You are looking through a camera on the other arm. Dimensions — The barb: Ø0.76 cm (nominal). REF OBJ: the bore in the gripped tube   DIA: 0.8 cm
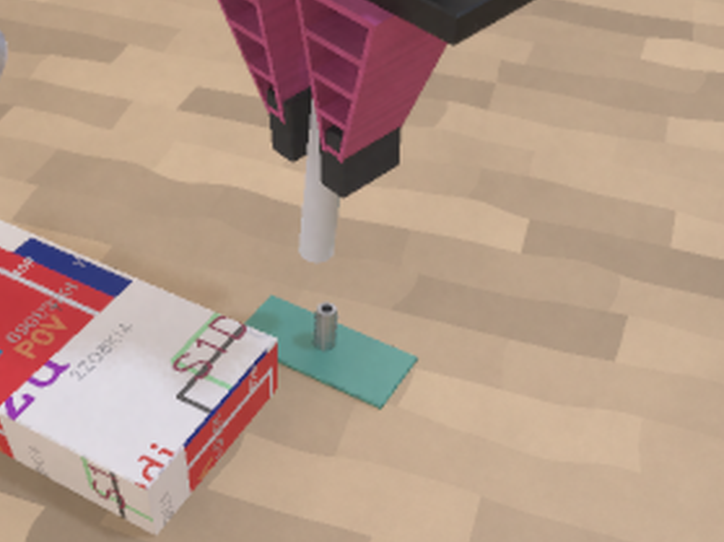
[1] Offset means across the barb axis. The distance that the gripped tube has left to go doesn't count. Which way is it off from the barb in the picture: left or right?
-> Left

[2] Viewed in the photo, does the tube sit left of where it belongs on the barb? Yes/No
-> Yes

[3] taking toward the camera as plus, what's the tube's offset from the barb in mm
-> -6.1 mm

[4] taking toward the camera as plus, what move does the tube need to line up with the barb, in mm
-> +6.1 mm
